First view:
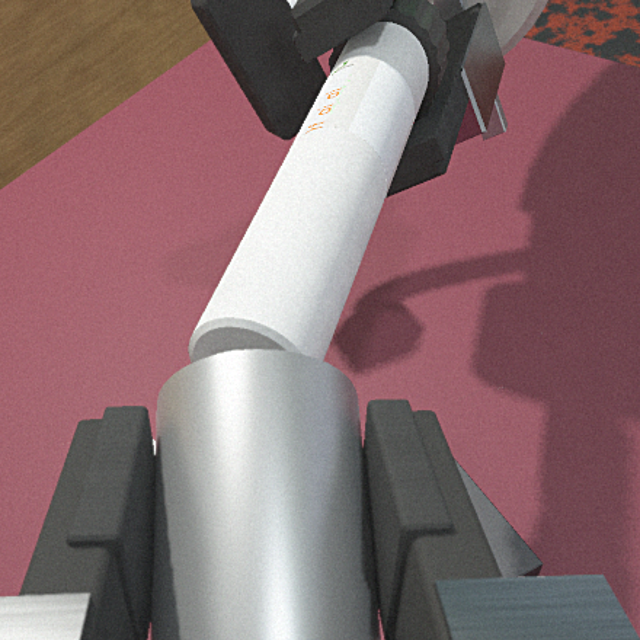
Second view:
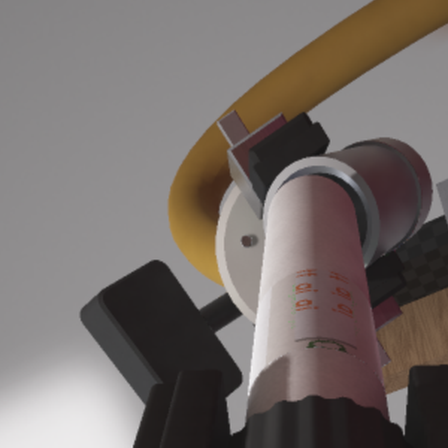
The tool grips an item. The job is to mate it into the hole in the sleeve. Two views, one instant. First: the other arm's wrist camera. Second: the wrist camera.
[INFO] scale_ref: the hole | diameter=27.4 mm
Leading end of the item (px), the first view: (248, 373)
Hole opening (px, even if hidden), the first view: (258, 409)
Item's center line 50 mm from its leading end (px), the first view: (320, 213)
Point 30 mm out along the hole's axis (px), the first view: (253, 275)
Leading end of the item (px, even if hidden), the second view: (312, 220)
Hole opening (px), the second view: (320, 224)
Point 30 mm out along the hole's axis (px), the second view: (284, 242)
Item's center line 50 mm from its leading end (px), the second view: (314, 299)
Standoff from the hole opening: 8.8 mm
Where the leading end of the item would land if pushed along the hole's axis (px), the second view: (321, 216)
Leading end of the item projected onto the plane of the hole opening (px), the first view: (249, 414)

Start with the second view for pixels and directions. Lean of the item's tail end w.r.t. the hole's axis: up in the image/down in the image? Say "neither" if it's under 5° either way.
Down

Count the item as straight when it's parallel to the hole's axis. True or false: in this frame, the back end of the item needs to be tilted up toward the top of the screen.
True

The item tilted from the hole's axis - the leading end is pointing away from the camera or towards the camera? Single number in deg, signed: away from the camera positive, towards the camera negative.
12.6

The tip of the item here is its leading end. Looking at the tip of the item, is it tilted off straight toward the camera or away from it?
Away

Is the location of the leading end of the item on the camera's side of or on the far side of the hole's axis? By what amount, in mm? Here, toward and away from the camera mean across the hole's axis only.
Camera's side, 1.5 mm

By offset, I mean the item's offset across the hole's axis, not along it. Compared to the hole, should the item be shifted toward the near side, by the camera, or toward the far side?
Toward the far side, 1.5 mm.

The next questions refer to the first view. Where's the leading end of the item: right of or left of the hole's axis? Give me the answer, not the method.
Left
